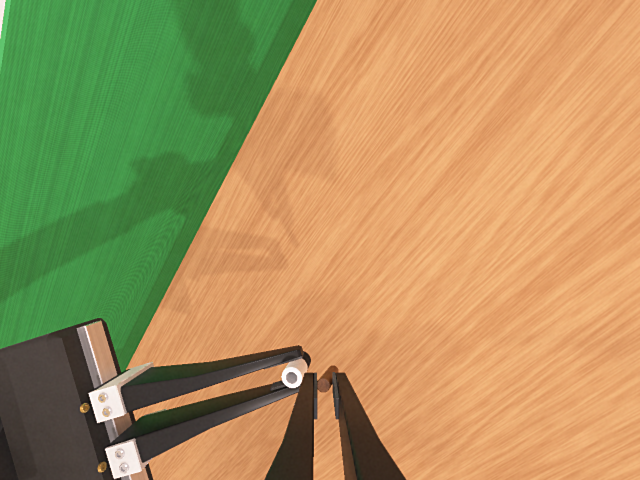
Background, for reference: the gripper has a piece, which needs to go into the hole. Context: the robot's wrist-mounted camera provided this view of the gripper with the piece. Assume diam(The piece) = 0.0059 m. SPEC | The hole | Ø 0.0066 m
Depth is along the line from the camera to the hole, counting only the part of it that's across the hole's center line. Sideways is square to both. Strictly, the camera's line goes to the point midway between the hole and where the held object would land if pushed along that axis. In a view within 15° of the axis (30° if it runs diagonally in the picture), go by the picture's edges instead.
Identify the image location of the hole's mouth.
(291, 377)
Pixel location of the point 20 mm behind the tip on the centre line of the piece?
(328, 378)
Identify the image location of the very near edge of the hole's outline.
(294, 372)
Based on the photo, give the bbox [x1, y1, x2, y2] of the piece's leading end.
[327, 365, 338, 377]
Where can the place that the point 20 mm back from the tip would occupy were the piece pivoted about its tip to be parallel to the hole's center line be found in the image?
(327, 389)
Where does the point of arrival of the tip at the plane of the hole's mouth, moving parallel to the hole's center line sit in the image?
(333, 369)
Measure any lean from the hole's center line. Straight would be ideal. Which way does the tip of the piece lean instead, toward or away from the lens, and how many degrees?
Away from the lens, 14°
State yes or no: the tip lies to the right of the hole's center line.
Yes
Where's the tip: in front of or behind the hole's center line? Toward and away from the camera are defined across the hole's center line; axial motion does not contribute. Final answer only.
In front
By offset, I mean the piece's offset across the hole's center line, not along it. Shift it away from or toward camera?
Away
